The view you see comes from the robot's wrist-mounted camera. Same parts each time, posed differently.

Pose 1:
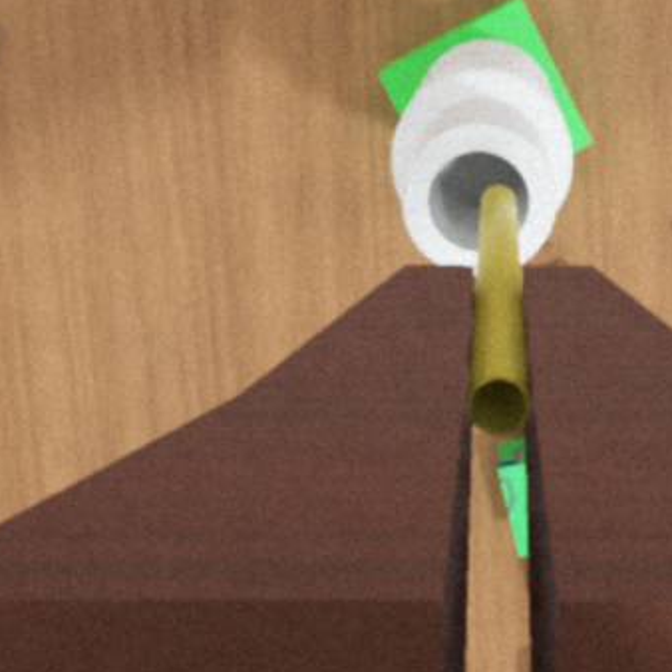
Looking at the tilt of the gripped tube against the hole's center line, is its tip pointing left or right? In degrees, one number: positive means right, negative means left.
0

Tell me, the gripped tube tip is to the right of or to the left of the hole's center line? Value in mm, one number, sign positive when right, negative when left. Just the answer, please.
2.6

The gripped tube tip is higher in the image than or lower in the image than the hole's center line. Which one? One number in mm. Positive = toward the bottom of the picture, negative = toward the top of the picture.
-0.5
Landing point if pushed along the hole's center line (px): (498, 198)

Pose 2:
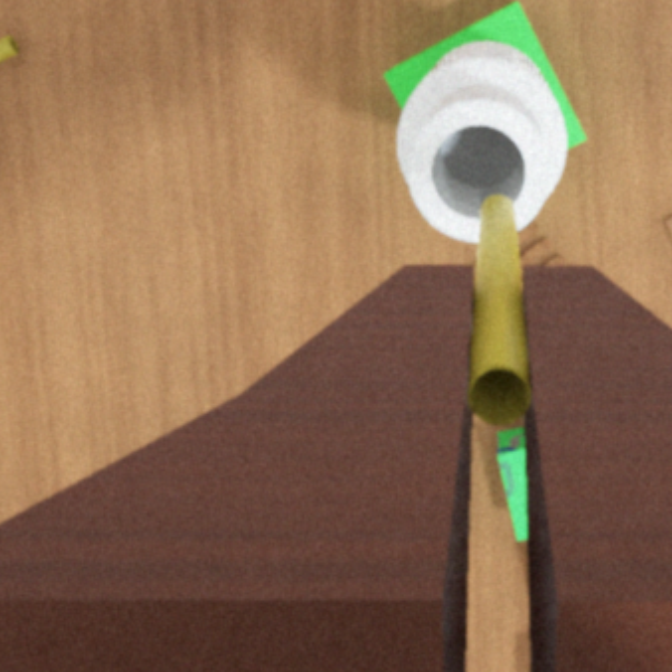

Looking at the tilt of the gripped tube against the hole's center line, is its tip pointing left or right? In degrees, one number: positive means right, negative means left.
0

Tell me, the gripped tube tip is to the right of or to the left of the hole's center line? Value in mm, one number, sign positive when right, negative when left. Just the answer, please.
2.7

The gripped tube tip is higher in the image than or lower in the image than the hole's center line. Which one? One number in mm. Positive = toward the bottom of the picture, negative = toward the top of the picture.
2.8
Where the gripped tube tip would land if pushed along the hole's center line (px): (497, 191)
